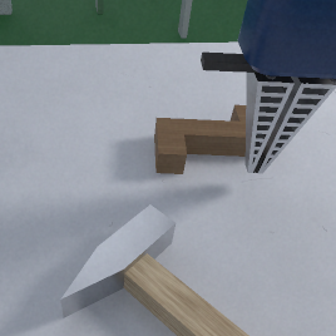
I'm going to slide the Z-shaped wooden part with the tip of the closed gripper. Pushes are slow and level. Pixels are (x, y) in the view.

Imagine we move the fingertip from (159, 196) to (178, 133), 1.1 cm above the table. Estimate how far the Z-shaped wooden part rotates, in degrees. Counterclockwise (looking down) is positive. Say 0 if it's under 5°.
-24
